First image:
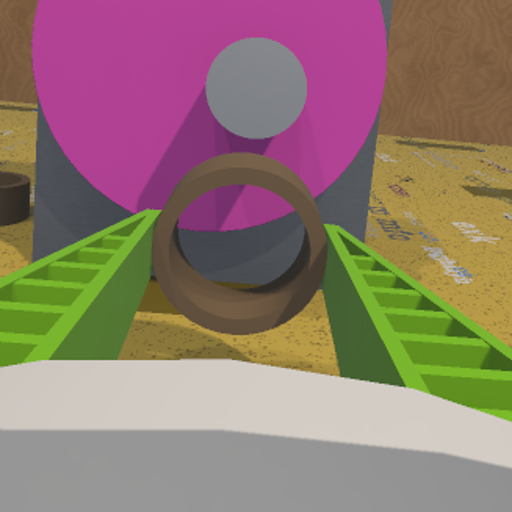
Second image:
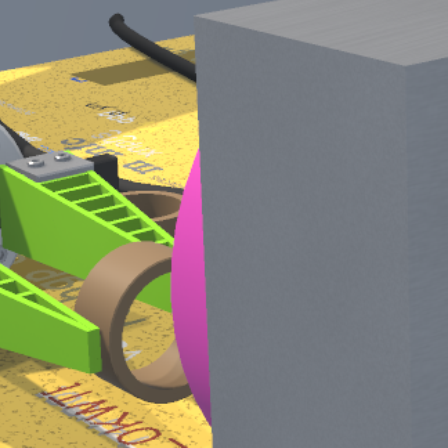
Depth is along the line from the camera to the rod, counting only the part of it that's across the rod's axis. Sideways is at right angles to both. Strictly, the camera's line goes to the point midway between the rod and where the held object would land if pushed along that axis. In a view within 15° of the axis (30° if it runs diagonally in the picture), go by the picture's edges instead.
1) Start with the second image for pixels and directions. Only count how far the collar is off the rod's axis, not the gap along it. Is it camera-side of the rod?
No.
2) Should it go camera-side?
Yes.
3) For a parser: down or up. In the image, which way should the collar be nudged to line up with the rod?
up
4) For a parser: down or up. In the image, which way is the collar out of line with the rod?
down
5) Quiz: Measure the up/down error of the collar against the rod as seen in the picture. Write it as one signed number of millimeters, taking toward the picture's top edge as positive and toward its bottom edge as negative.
-21.8 mm
